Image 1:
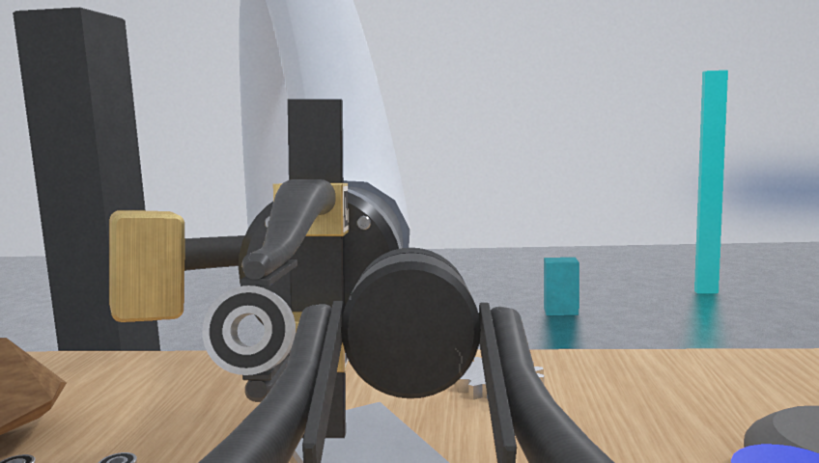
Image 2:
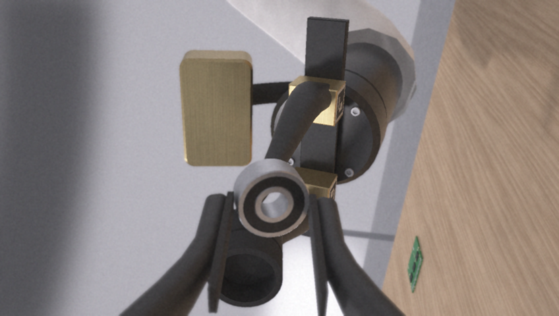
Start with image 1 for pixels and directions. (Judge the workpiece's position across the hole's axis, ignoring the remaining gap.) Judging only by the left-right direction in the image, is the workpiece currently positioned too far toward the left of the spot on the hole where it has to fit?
Yes

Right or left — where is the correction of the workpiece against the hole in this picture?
Right

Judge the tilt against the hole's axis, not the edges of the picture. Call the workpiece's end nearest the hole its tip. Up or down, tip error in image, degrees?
Up 13.5°

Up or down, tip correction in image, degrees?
Down 13.5°

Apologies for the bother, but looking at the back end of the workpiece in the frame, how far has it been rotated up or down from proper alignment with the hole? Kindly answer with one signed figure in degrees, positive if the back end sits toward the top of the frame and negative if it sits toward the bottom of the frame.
-13.5°

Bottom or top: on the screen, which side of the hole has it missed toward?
bottom

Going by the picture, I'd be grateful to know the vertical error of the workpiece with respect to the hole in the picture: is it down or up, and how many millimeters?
Down, 6.3 mm

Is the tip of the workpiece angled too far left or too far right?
Too far right

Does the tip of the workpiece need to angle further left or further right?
Further left

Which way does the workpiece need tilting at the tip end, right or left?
Left
